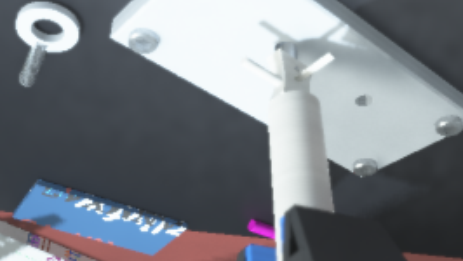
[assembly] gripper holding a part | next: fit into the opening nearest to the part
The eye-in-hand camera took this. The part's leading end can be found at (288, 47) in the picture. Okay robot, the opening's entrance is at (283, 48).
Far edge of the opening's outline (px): (283, 54)
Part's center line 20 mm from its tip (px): (294, 116)
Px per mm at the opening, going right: 4.4
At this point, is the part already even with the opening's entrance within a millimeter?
Yes
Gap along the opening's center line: 0 mm
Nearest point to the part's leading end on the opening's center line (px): (283, 49)
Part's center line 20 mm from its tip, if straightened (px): (291, 118)
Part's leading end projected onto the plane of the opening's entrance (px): (288, 46)
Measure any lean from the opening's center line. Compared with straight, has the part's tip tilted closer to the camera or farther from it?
Farther from the camera.
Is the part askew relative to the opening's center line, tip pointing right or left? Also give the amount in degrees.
Left, 2°
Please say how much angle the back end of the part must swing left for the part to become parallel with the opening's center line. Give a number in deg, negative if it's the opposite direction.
+2
